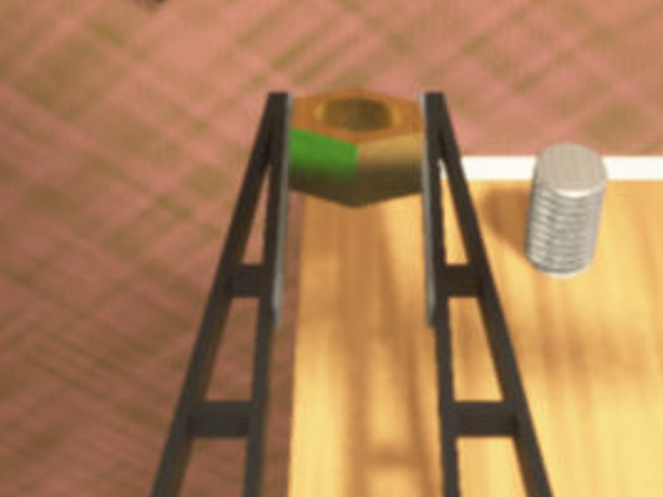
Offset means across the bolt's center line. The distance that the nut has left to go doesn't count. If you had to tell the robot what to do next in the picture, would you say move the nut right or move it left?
I'd say move it right.

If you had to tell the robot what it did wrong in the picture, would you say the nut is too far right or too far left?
I'd say it's too far left.

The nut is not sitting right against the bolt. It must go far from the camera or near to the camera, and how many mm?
Far from the camera, by 9.4 mm.

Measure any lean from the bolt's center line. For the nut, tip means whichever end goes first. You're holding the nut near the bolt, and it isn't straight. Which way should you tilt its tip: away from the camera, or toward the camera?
away

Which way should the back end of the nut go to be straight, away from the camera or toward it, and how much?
Toward the camera, 21.3 degrees.

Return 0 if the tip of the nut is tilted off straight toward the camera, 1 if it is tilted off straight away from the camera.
0
